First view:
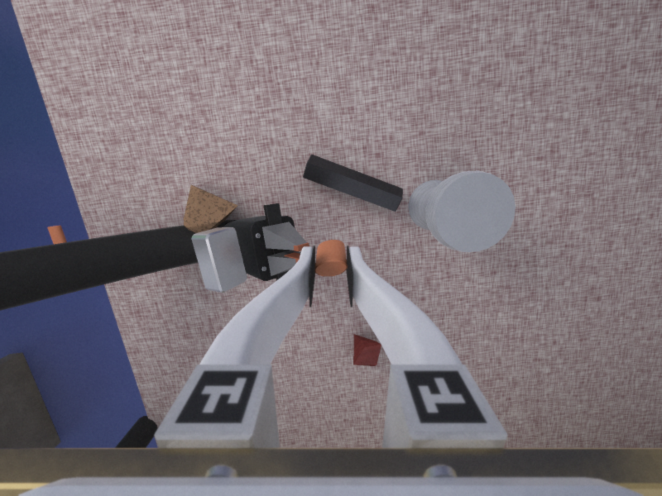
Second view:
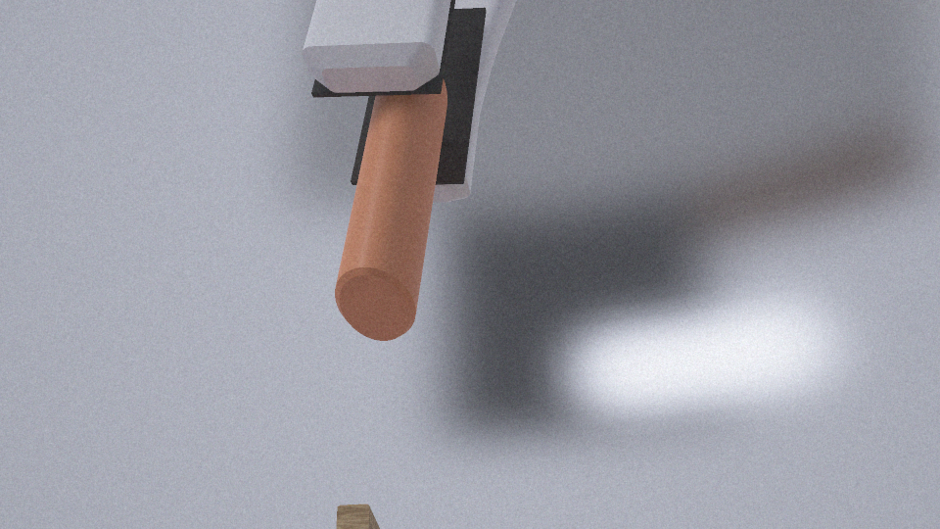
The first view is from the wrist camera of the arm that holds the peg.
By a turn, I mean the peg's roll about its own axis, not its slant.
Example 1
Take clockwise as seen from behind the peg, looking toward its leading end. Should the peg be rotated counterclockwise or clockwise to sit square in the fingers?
clockwise
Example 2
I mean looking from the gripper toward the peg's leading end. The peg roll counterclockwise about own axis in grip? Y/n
yes
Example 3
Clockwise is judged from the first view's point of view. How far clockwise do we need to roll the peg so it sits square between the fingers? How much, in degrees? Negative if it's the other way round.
9
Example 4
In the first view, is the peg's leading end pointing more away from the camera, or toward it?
away
